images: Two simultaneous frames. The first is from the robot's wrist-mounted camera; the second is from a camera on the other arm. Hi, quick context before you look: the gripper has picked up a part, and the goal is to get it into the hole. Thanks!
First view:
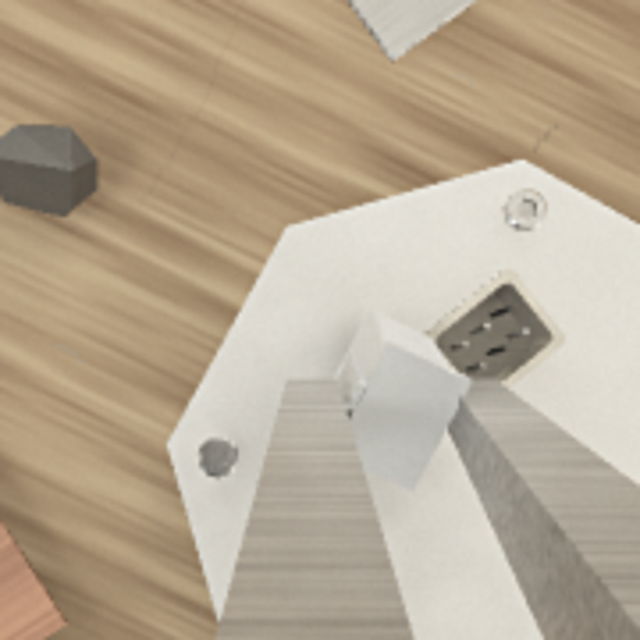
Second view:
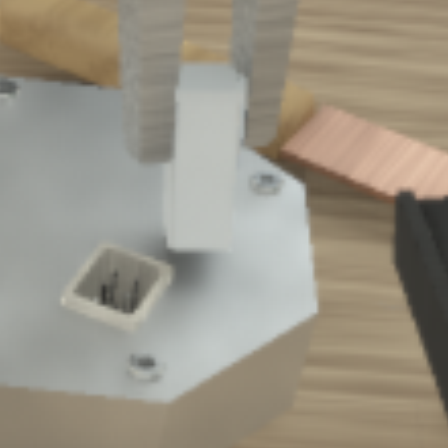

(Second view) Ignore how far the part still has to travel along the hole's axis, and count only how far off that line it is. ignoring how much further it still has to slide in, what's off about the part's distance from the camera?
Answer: it's too far
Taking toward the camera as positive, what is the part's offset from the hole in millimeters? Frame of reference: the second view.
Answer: -13 mm
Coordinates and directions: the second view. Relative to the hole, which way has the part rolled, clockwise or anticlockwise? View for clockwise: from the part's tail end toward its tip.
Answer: Anticlockwise
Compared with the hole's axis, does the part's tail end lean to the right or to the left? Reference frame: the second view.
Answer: Left
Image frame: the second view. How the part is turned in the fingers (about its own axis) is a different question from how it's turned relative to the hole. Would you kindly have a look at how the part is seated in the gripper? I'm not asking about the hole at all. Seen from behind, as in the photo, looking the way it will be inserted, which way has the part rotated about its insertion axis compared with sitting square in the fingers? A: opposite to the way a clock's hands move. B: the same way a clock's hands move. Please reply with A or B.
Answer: B
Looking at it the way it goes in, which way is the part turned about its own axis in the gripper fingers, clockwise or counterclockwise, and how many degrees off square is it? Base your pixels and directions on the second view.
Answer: 25.5° clockwise
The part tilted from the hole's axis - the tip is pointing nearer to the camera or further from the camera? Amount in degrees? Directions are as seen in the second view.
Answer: Nearer, 14.6°
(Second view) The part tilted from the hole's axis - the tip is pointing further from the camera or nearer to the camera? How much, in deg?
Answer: Nearer, 14.6°
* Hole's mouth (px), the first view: (494, 339)
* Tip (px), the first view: (380, 367)
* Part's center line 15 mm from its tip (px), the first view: (390, 391)
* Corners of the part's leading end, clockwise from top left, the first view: (368, 308), (435, 340), (391, 424), (325, 394)
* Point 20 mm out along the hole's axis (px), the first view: (530, 327)
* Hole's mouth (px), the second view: (119, 280)
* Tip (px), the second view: (195, 235)
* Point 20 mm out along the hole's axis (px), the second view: (133, 188)
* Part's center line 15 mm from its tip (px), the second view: (200, 155)
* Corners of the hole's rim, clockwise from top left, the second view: (106, 246), (165, 268), (132, 316), (71, 293)
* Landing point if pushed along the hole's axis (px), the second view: (193, 245)
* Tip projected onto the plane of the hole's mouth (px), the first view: (378, 368)
